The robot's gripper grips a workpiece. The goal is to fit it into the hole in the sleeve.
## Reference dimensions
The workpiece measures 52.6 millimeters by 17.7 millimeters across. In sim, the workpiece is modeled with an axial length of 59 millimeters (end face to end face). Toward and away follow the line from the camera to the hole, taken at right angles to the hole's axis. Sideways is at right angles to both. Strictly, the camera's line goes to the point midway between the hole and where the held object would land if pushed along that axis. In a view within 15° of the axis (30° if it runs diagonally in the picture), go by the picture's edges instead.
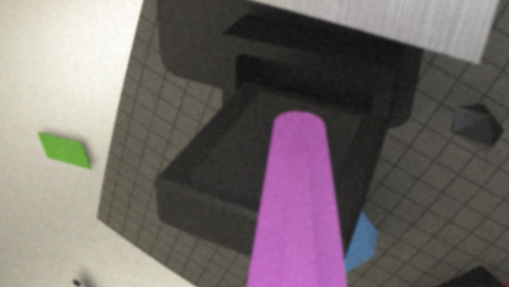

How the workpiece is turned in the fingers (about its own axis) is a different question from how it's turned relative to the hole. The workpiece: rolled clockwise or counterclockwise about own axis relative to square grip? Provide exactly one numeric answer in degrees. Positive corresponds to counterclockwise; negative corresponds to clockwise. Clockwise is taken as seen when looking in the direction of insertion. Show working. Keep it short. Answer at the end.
Across its leading end, its midline runs from [246, 100] to [381, 136]
Square in the fingers, that would run from [246, 102] to [381, 133]
So it's rolled about 2° clockwise
Answer: -2
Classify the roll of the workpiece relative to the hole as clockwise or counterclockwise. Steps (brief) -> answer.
Across its leading end, its midline runs from [246, 100] to [381, 136]
Matched to the hole, that would run from [246, 102] to [381, 133]
So it's rolled about 2° clockwise
Answer: Clockwise
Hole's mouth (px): [301, 90]
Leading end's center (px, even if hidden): [311, 118]
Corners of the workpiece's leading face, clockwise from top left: [247, 82], [385, 118], [376, 153], [245, 117]
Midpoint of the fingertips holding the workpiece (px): [295, 153]
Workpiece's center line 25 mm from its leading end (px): [287, 159]
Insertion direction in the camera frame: [0.40, -0.37, 0.84]
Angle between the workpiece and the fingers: 18 deg
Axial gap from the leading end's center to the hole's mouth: 16.0 mm
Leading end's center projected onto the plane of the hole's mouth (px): [325, 96]
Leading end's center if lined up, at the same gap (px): [286, 111]
